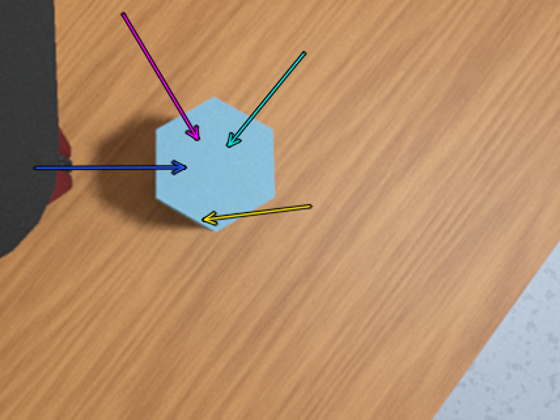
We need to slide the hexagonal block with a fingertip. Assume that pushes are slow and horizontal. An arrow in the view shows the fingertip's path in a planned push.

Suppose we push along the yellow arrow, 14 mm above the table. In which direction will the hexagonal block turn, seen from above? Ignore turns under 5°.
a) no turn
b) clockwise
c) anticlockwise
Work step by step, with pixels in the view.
The push goes from [310, 206] to [204, 219].
In the view, it goes mostly left.
The center of mass is at [209, 169].
The push's line passes below the center of mass.
Pushing left, below the center of mass, turns it clockwise.
Answer: b
